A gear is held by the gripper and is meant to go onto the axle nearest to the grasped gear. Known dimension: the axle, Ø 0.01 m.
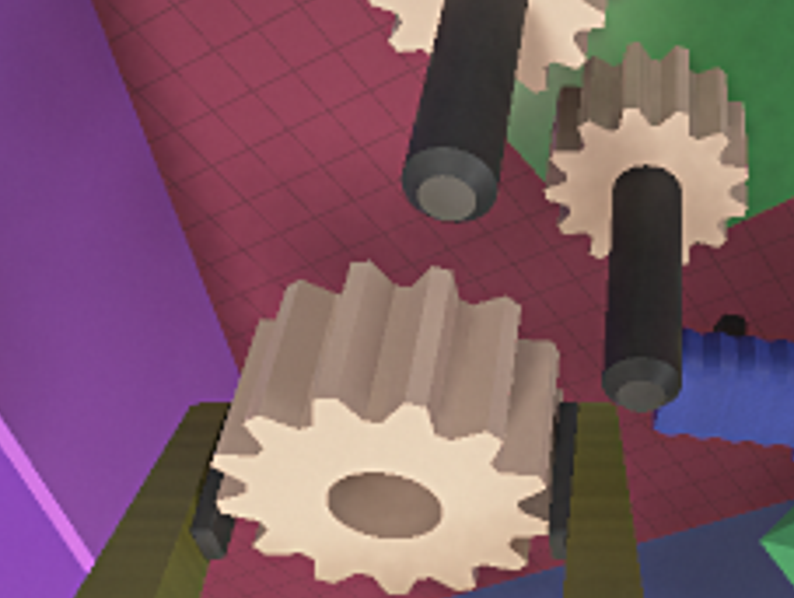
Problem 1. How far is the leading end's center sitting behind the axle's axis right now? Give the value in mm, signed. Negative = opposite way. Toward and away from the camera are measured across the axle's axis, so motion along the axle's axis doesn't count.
7.0
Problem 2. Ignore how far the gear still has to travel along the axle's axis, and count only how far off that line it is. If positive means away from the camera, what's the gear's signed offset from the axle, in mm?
+7.0 mm
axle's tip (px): (447, 198)
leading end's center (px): (412, 373)
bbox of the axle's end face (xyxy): [417, 175, 476, 220]
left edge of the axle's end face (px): (418, 192)
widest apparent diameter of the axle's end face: 59 px
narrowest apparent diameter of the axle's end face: 44 px
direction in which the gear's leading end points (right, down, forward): [0.01, -0.76, 0.65]
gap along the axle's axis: 18.3 mm
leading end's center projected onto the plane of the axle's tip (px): (437, 247)
